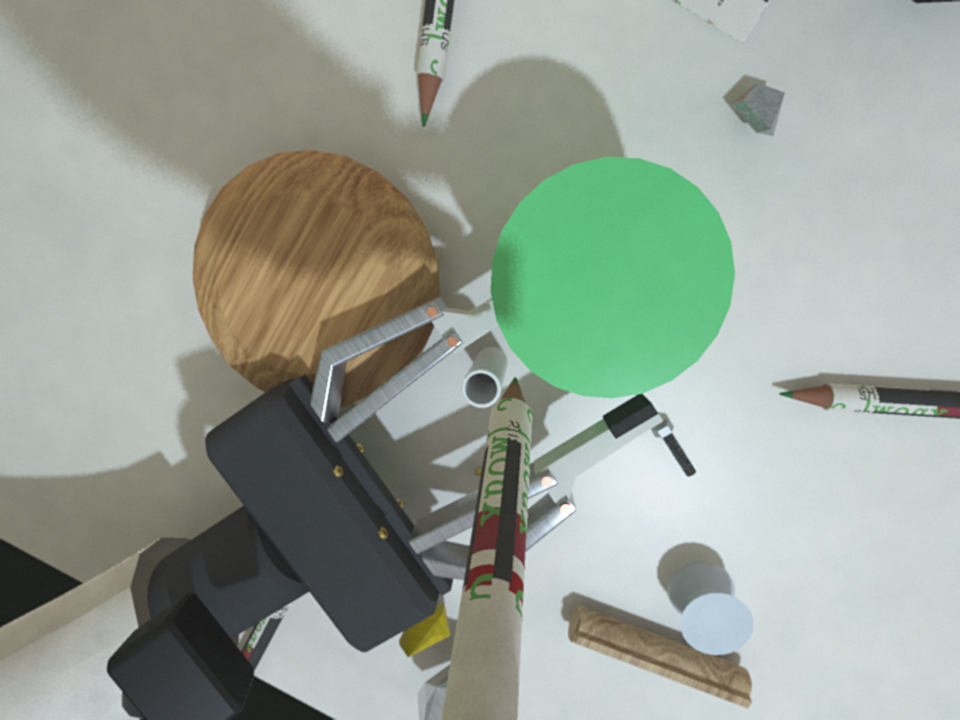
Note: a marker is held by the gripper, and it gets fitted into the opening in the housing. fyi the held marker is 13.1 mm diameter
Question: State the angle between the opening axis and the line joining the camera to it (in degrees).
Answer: 16

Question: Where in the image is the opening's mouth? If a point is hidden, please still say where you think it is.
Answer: [481, 388]

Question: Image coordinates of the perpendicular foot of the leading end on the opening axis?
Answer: [470, 413]

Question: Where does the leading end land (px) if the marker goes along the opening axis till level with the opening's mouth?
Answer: [518, 358]

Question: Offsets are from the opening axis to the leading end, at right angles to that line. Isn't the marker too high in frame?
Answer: Yes

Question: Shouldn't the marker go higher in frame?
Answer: No

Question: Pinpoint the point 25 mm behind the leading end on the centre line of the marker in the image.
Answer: [510, 421]

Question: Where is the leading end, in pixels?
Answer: [515, 378]

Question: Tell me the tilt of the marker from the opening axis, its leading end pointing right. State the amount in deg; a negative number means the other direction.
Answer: 1

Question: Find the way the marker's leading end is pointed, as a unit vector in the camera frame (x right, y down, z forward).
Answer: [0.11, -0.51, 0.85]

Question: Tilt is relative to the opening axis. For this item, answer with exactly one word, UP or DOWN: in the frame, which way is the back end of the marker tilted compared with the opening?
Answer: DOWN

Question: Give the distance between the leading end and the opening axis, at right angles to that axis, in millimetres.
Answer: 20.7
